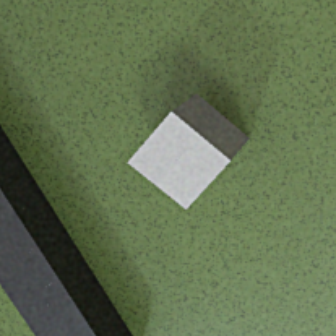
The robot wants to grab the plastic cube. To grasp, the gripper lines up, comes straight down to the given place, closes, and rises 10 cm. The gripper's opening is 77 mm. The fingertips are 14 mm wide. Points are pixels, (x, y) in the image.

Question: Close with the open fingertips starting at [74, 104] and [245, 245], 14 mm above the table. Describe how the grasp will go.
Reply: It's held firmly, and lifts cleanly.
